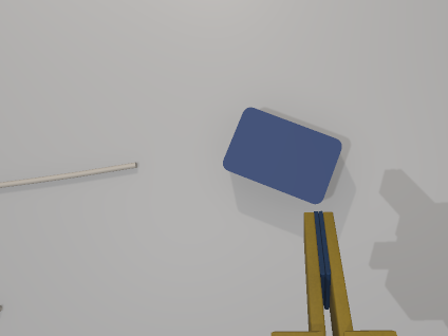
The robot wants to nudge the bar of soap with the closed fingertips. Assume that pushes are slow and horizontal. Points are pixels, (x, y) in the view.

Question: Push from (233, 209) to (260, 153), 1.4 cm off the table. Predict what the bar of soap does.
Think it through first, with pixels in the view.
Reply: In the view, it goes mostly up.
The center of mass is at (282, 156).
The push's line passes left of the center of mass.
Pushing up, left of the center of mass, turns it clockwise.
Answer: It slides, and turns clockwise by about 25° (seen from above).
